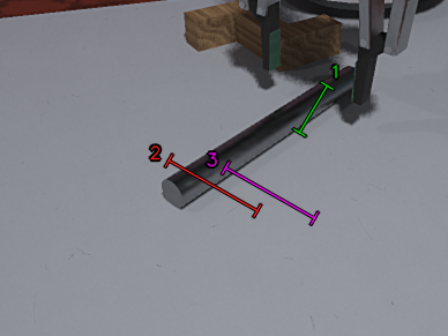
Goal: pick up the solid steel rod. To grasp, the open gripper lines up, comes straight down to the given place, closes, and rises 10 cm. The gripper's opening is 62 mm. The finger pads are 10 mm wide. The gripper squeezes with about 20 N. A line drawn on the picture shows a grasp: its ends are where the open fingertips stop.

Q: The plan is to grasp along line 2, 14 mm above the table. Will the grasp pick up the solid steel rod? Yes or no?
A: No
